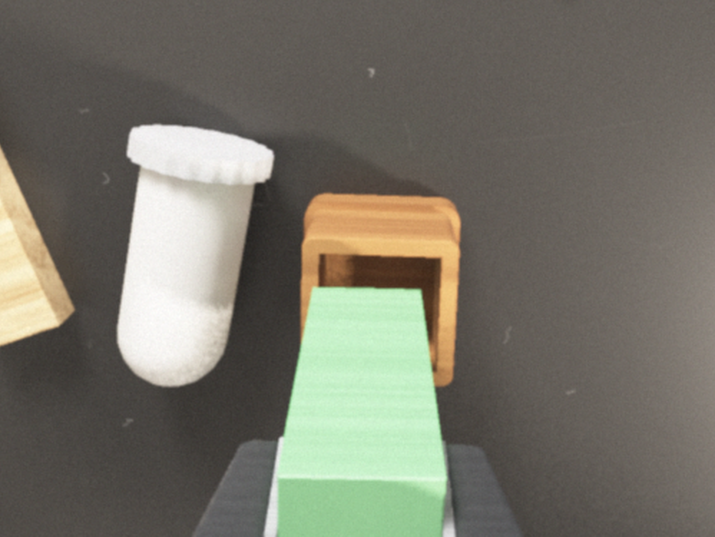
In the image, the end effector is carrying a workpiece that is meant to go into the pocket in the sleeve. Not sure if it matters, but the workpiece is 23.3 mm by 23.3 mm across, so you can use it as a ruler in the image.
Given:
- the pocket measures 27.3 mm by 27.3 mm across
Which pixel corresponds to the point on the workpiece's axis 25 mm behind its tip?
(363, 392)
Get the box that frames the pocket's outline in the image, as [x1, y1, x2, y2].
[317, 253, 442, 372]
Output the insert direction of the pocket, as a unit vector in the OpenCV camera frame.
[0.01, -0.23, 0.97]
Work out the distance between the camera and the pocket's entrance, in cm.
19.1 cm
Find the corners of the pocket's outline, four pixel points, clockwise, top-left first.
(318, 253), (442, 257), (436, 372), (317, 368)
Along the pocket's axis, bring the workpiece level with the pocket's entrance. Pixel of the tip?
(365, 330)
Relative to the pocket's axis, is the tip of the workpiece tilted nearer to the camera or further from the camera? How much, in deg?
2° nearer
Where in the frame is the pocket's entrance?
(378, 313)
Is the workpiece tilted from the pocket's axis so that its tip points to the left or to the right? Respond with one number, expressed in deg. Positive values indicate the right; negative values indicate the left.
-1
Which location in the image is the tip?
(365, 337)
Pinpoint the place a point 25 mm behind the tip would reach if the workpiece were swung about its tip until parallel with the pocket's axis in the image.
(361, 387)
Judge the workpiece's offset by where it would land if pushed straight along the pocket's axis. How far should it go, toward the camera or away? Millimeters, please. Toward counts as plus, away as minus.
+4.3 mm
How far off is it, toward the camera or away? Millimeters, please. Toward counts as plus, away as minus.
-4.3 mm
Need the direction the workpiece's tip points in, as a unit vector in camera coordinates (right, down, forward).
[-0.01, -0.27, 0.96]
